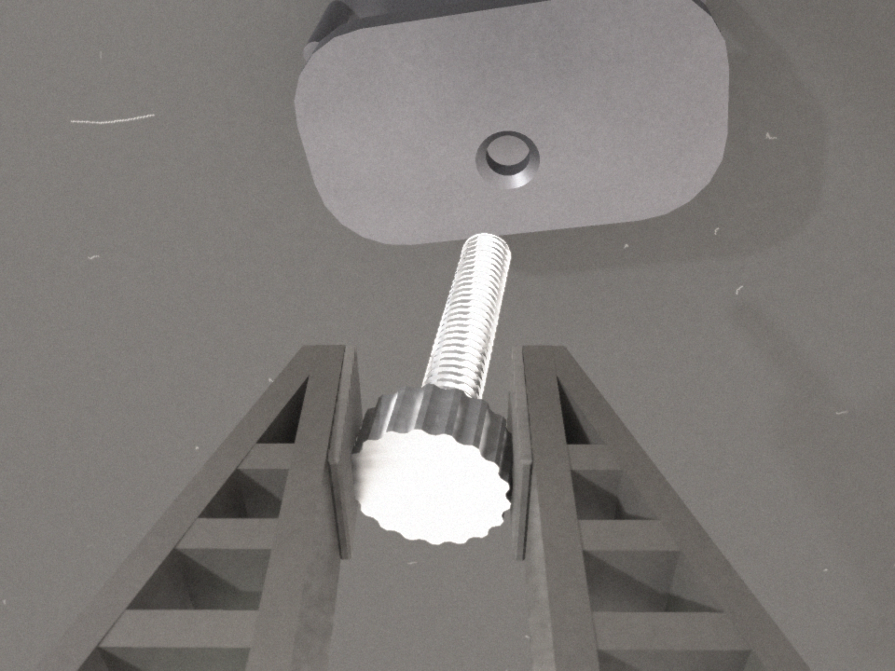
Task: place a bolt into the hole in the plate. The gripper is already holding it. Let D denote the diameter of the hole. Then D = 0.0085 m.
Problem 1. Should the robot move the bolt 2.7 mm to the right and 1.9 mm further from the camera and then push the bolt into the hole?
Not yet. Swing the bolt's tail end 6° to the right, pivoting on its leading end. Then make that move, and guide it straight in.
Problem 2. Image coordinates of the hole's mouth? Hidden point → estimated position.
x=507, y=160
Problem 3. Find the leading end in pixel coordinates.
x=486, y=252
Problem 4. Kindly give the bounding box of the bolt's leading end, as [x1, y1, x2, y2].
[463, 231, 510, 272]
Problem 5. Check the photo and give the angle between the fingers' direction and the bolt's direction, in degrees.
9°
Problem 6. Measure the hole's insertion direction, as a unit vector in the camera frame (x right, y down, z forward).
[0.08, -0.63, 0.78]
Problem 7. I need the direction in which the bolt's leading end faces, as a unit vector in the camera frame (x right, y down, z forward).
[0.17, -0.62, 0.77]
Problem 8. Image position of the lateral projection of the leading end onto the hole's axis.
x=502, y=263
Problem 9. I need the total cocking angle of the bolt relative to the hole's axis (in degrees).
6°
